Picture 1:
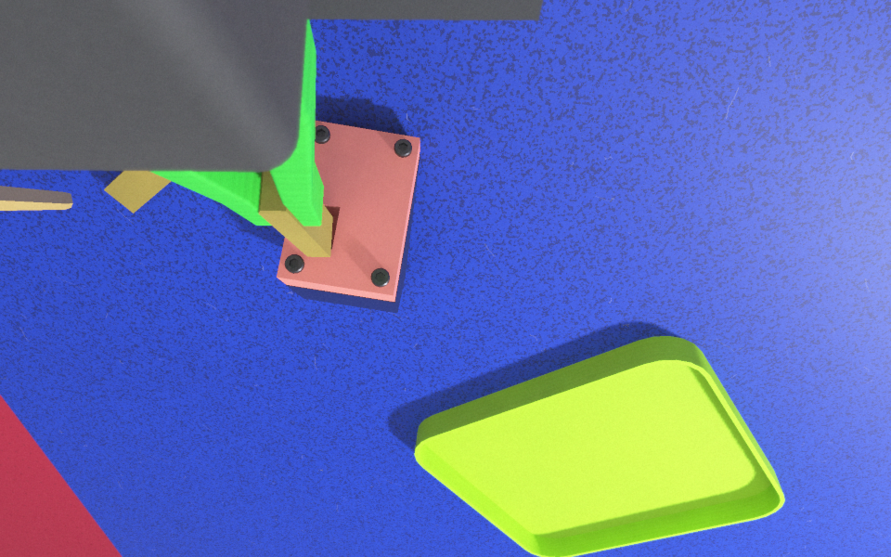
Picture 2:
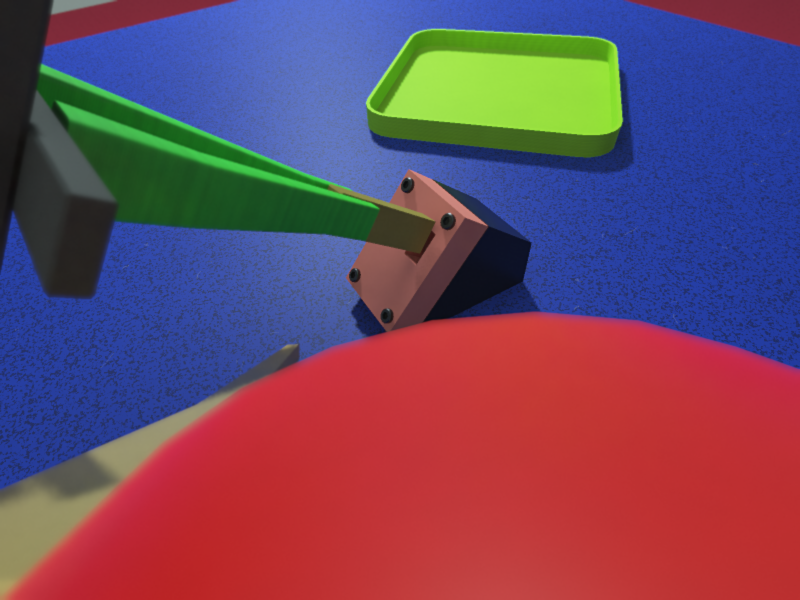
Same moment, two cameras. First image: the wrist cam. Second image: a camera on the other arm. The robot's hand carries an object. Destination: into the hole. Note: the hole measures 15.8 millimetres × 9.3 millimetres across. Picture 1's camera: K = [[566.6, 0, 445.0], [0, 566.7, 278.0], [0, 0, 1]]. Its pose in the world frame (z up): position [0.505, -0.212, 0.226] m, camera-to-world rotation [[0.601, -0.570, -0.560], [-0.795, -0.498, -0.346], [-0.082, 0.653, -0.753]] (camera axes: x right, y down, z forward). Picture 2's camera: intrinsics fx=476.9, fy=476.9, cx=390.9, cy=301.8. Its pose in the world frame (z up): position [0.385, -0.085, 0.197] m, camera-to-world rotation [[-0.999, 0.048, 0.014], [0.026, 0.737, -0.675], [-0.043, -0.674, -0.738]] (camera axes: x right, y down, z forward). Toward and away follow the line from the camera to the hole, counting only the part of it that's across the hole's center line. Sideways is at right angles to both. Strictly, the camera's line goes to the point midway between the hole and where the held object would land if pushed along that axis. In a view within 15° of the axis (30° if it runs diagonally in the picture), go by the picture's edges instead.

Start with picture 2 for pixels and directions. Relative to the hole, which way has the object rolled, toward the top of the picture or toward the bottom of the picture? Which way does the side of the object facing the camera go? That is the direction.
up
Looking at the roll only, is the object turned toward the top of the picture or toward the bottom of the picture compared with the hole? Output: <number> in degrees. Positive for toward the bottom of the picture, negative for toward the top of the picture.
-8
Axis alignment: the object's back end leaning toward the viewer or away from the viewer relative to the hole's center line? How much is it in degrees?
4 degrees toward
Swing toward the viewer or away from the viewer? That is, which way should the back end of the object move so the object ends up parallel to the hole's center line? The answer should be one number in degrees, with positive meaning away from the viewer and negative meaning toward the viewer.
4
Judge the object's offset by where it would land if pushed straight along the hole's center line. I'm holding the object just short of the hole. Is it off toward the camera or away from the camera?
It's off toward the camera.
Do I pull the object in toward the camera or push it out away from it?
Push it out away from the camera, 1.4 mm.
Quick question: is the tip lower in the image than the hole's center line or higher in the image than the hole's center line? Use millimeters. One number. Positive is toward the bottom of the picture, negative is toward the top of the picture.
-4.4
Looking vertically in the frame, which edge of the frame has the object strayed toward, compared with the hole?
The top edge
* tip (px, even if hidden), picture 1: (320, 237)
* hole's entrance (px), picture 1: (323, 225)
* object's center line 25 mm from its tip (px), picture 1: (301, 216)
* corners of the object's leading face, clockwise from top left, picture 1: (312, 219), (331, 219), (329, 255), (310, 255)
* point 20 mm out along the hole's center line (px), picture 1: (313, 209)
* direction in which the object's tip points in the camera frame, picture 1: [0.02, 0.19, 0.98]
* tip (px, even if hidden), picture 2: (422, 233)
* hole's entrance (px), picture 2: (419, 244)
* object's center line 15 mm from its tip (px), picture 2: (398, 227)
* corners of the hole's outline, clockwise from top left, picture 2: (423, 222), (435, 234), (415, 265), (404, 253)
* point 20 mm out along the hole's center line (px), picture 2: (385, 234)
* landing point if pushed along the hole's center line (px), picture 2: (425, 234)
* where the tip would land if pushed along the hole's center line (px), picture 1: (321, 238)
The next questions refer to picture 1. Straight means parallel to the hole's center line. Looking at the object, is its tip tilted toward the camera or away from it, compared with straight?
toward
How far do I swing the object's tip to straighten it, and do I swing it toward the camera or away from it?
3°, away from the camera
